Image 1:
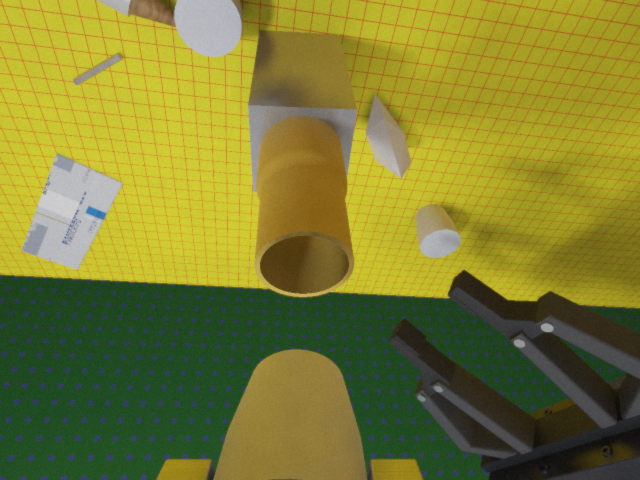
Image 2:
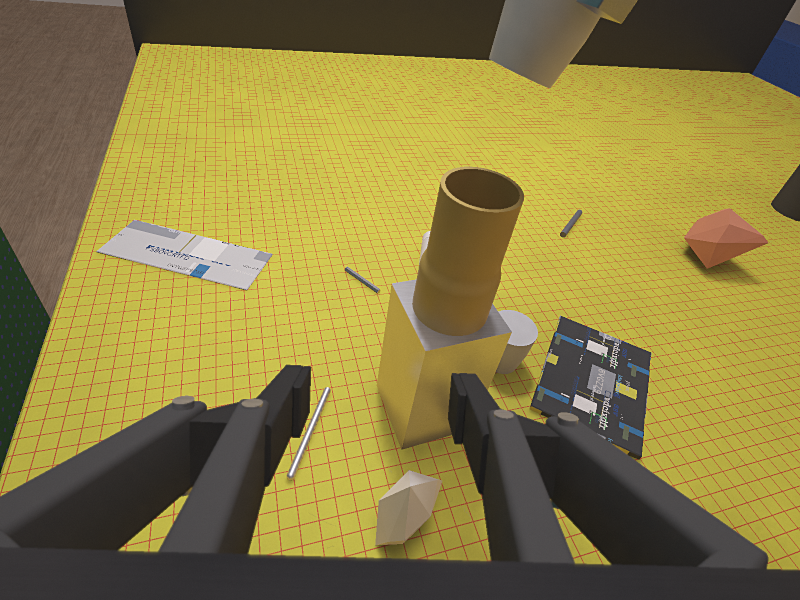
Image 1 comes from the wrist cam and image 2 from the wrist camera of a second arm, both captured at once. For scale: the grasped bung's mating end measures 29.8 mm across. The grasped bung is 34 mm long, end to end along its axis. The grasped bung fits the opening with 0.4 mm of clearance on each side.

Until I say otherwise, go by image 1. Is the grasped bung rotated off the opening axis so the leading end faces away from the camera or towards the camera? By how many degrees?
Away, 18°

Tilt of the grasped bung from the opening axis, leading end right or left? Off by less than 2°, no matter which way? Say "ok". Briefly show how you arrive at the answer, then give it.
Leading end at (297, 384)
20 mm back along its center line: (293, 457)
If it were straight, that would be at (298, 471)
The difference has a component of 5.0 px left
At about 4.59 px/mm, that's 5.0 / 4.59 = 1.1 mm
Its rear end leans asin(1.1 / 20) = 3° that way, so its leading end points right
Final answer: Right

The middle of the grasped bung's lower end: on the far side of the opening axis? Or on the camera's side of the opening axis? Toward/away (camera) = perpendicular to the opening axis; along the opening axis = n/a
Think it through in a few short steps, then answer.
Image 1: leading end at (297, 384), opening at (304, 267)
Image 2: leading end at (519, 73), opening at (482, 188)
Let g be the gap along the axis, d the offset away from image 1's camera, and s the offset to the right in image 1
s ≈ -2.8 mm
In image 1 it looks 30.2 mm out along the axis: 0.76 g + 0.65 d + 0.01 s = 30.2
In image 2 it looks 40.8 mm out along the axis: 0.88 g - 0.3 d - 0.38 s = 40.8
Solving: g = 43.6 mm, d = -4.5 mm
Final answer: Camera's side

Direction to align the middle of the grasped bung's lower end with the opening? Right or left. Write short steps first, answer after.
Leading end at (297, 384), opening at (304, 267)
Gap along the axis ≈ 43.8 mm
Pushed straight in, it lands at (296, 257)
Its miss has a component of 8.4 px left
Scale that way ≈ 2.96 px/mm
Offset = 8.4 / 2.96 = 2.8 mm
Final answer: Right
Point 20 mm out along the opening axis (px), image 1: (306, 316)
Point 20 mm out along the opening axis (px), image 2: (495, 141)
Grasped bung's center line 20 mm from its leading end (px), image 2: (549, 12)
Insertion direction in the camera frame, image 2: [-0.13, 0.74, 0.66]
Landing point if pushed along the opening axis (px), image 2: (488, 183)

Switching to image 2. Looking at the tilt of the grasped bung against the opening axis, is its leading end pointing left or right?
Left
